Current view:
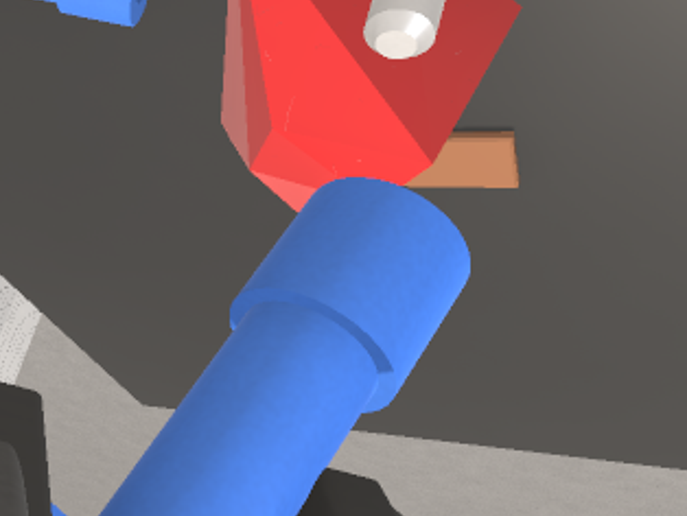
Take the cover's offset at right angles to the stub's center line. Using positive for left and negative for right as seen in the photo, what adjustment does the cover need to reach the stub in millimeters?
+4.1 mm
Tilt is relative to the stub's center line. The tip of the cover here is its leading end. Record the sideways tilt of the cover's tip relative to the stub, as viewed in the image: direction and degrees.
Right, 15°
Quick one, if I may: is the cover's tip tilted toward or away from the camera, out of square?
Away
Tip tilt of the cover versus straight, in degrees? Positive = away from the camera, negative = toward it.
+8°
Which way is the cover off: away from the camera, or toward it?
away
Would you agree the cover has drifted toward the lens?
No
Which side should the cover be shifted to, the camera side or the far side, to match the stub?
The camera side, 1.1 mm.
